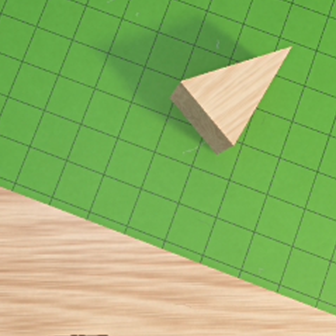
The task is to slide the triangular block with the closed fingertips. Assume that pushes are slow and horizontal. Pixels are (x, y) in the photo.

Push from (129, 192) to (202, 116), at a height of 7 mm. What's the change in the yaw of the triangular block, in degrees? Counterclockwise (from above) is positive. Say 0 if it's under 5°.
0
